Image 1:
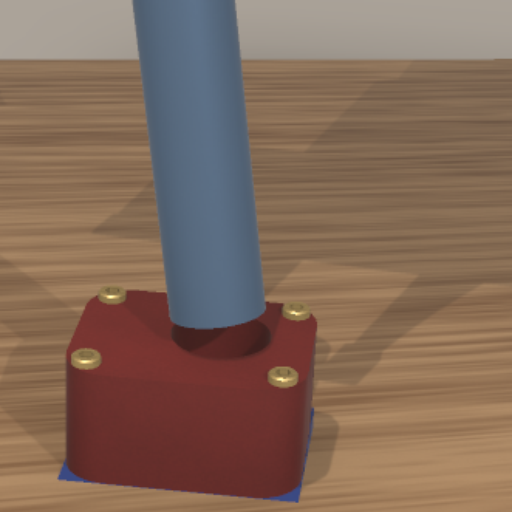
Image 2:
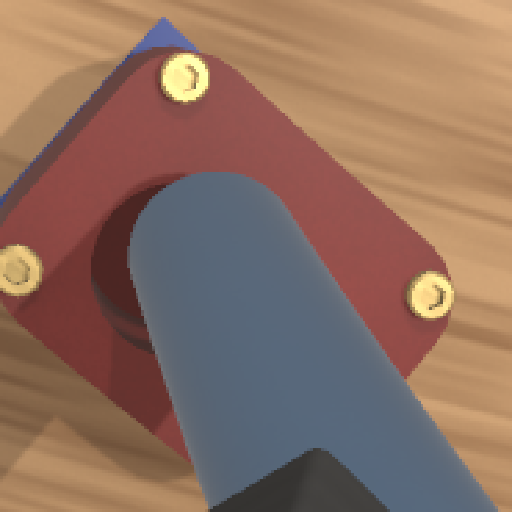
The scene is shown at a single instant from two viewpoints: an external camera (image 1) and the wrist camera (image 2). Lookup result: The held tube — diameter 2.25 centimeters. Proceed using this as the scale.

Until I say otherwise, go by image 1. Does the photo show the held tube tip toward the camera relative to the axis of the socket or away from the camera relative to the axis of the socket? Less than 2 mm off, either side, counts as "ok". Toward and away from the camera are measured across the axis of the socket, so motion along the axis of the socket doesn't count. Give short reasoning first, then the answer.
Tip at [217, 312], socket at [221, 334]
Gap along the axis ≈ 8.5 mm
Pushed straight in, it lands at [216, 344]
Its miss has a component of 10.0 px toward the camera
Scale that way ≈ 1.94 px/mm
Offset = 10.0 / 1.94 = 5.2 mm
Answer: Toward

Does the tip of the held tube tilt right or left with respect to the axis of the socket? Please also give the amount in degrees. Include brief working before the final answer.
Tip at [217, 312]
50 mm back along its center line: [194, 101]
If it were straight, that would be at [226, 108]
The difference has a component of 31.8 px left
At about 4.51 px/mm, that's 31.8 / 4.51 = 7.1 mm
Its back end leans asin(7.1 / 50) = 8° that way, so its tip points right
Answer: Right, 8°

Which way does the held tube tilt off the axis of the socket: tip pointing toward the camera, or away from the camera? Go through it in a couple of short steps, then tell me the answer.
If it were straight, the held tube would be seen about 64° from end-on
It's seen about 71° from end-on
Its back end leans 71 - 64 = 7° away from the camera, so its tip points toward the camera
Answer: Toward
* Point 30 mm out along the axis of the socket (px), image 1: [225, 218]
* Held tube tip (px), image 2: [214, 254]
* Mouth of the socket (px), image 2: [179, 271]
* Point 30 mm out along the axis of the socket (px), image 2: [205, 316]
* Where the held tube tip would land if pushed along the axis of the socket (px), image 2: [207, 244]

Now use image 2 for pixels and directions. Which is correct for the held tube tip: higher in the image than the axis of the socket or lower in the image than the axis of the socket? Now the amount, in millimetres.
Higher, 3.6 mm

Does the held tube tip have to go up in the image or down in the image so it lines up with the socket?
Down
